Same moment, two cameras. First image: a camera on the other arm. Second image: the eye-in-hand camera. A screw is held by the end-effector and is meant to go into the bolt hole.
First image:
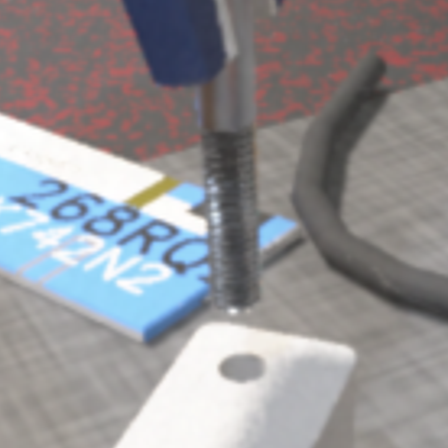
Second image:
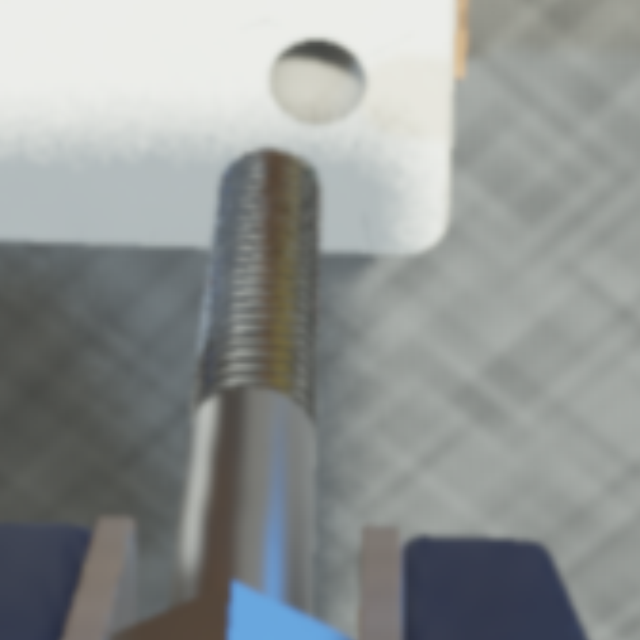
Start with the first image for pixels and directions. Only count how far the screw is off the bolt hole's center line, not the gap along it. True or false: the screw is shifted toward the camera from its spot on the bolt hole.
True
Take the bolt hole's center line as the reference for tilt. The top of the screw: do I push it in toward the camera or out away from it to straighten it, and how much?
In toward the camera, 2 degrees
